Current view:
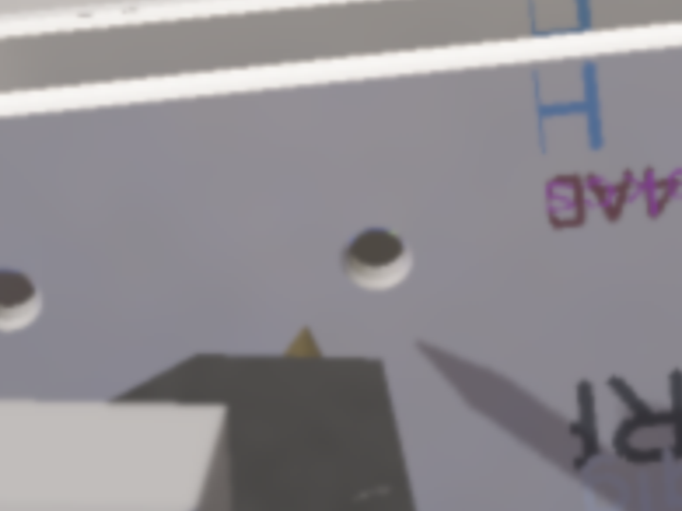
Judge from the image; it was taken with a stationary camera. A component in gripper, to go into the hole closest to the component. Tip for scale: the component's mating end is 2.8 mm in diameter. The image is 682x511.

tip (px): (305, 329)
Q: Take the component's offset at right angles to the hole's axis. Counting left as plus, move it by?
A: -3.9 mm
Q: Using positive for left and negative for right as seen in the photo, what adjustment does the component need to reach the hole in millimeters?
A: -3.9 mm
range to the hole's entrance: 20.4 cm
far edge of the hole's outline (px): (375, 283)
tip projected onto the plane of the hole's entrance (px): (309, 265)
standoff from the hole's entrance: 6.7 mm
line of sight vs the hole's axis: 32°
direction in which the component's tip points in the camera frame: [-0.11, -0.35, 0.93]
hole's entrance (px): (376, 258)
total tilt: 2°
